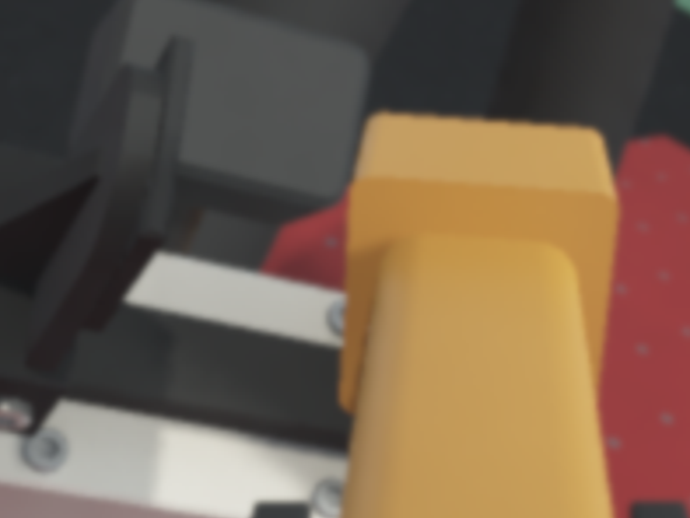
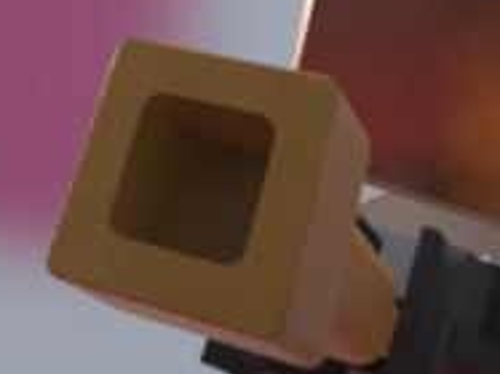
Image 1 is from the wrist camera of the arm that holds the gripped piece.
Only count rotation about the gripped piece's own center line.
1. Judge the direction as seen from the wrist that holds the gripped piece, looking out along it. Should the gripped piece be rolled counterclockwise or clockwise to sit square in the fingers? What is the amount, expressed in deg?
Counterclockwise, 4.3°
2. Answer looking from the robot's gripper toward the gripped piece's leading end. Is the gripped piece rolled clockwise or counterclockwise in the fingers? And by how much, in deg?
Clockwise, 4.3°
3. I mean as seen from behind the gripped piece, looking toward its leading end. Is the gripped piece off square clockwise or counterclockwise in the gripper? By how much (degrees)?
Clockwise, 4.3°
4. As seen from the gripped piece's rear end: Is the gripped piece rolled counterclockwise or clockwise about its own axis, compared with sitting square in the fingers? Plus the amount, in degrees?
Clockwise, 4.3°
